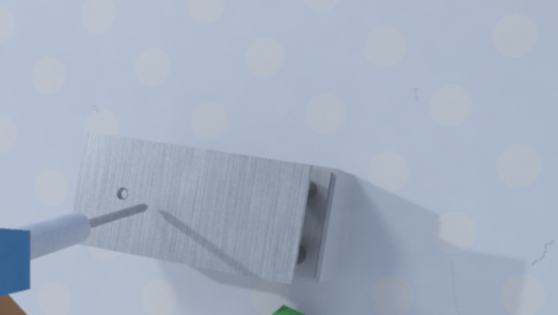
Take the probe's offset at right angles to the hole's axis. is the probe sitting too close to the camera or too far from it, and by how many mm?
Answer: too close to the camera, 8.1 mm
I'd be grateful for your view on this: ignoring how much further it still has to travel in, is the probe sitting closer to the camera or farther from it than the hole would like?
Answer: closer
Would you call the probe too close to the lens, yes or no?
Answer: Yes
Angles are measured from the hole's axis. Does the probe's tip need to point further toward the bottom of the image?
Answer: Yes
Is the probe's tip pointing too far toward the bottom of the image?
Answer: No
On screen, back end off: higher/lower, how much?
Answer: Lower, 8°
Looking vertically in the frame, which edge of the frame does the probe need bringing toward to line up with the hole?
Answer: The top edge
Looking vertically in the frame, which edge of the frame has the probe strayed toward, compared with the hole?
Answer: The bottom edge
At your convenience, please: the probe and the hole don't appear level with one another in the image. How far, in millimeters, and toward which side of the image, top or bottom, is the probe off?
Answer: Toward the bottom, 2.5 mm
